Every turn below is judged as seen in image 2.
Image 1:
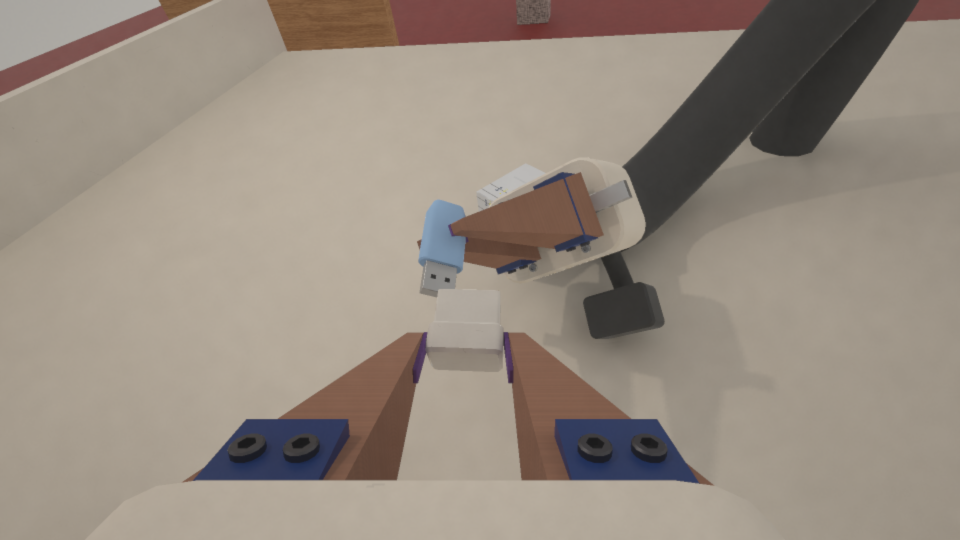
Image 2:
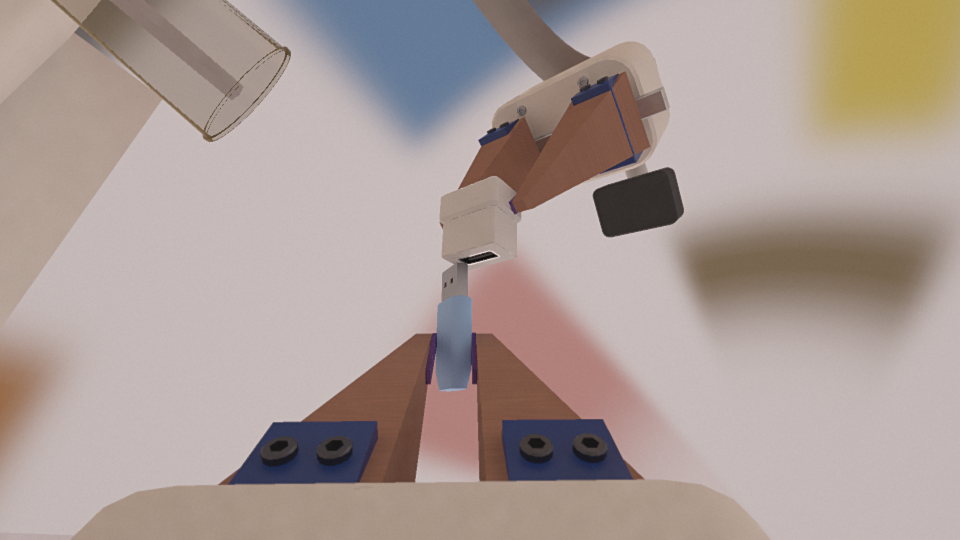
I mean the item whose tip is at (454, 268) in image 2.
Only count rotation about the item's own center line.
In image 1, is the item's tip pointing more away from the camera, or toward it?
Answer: toward
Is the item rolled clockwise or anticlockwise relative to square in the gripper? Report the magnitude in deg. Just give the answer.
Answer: 27 degrees clockwise
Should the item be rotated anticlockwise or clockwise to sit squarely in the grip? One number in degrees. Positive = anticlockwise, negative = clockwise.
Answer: 27
